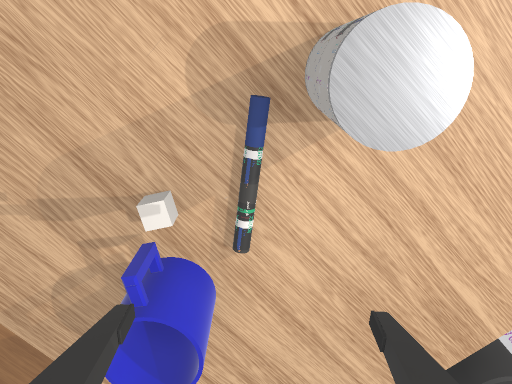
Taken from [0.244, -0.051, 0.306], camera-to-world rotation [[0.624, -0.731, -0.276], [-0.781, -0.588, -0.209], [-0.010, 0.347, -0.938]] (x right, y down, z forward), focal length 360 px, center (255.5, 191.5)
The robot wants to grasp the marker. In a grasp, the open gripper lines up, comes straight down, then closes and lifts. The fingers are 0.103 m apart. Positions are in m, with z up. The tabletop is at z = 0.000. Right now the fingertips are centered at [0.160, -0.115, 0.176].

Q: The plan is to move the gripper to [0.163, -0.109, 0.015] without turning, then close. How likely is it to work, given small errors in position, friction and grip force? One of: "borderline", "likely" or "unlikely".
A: unlikely

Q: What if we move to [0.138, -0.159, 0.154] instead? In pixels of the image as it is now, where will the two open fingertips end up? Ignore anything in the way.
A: [196, 352] and [387, 357]

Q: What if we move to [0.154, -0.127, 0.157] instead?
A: [163, 305] and [368, 311]

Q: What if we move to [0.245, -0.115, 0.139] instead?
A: [255, 143] and [474, 149]

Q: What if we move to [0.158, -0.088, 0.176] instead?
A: [79, 281] and [321, 288]

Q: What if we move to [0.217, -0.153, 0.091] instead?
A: [275, 197] and [436, 202]

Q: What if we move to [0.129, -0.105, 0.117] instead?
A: [125, 271] and [293, 276]

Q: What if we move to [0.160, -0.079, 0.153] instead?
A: [88, 239] and [302, 245]

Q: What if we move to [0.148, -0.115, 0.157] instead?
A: [134, 299] and [341, 305]
